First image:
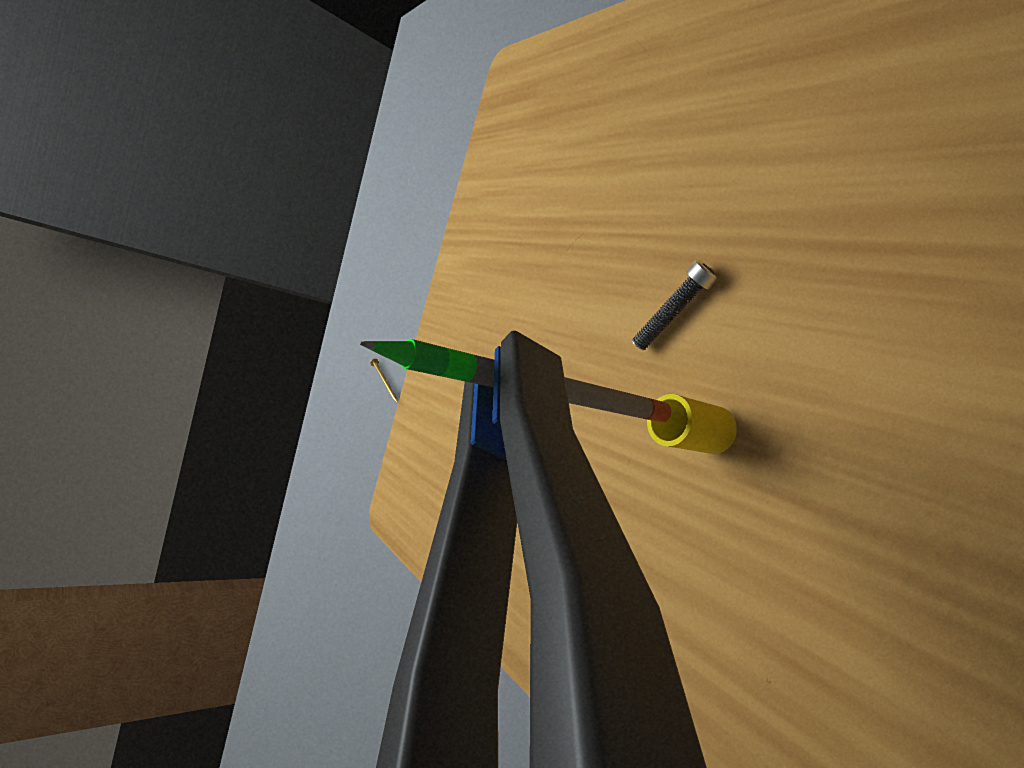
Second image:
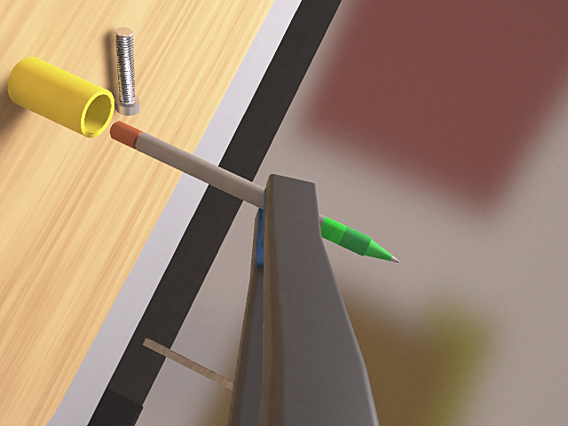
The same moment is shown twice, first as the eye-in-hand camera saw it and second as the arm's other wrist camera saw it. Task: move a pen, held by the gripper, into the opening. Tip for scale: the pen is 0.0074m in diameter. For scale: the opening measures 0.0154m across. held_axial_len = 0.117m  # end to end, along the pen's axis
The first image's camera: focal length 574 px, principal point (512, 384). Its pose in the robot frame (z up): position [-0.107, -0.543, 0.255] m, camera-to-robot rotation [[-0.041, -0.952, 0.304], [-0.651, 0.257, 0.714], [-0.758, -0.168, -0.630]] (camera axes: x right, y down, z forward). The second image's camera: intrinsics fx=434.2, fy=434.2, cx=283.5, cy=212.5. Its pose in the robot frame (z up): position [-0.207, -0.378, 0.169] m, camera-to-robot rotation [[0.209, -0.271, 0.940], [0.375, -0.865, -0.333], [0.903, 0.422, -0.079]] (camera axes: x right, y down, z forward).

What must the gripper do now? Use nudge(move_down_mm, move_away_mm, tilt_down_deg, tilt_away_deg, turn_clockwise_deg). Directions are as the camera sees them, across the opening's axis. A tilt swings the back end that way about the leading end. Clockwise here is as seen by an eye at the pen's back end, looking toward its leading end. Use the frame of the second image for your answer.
nudge(-2.5, -2.0, 0, 0, 0)
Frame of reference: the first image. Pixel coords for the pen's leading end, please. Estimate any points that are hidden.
(664, 412)
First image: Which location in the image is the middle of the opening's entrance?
(668, 419)
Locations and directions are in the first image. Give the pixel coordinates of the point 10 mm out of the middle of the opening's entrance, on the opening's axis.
(652, 416)
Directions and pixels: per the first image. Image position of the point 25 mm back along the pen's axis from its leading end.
(619, 402)
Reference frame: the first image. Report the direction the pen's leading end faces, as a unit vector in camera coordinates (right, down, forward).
[0.76, 0.17, 0.63]
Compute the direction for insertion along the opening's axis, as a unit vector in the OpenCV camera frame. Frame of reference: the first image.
[0.76, 0.17, 0.63]
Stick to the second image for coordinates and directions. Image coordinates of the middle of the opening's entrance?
(98, 114)
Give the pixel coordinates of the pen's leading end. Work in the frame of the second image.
(114, 128)
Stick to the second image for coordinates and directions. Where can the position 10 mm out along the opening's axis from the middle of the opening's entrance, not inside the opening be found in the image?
(121, 125)
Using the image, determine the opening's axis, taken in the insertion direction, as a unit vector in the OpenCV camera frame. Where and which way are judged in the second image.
[-0.90, -0.42, 0.08]
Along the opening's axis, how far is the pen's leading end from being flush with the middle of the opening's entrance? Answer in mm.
7 mm
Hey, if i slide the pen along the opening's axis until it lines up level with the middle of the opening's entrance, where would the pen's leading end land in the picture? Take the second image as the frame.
(98, 121)
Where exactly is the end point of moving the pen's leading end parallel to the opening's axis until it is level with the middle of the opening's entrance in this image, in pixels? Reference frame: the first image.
(675, 415)
